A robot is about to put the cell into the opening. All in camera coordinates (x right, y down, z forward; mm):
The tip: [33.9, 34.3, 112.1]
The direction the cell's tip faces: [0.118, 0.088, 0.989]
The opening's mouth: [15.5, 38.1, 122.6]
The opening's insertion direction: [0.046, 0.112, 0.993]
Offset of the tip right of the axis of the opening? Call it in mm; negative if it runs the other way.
18.8
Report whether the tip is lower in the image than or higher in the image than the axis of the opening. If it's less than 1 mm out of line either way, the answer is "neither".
Higher
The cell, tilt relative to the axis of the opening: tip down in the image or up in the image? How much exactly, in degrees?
1 degree up
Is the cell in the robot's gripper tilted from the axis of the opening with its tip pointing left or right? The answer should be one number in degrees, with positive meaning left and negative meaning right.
-4
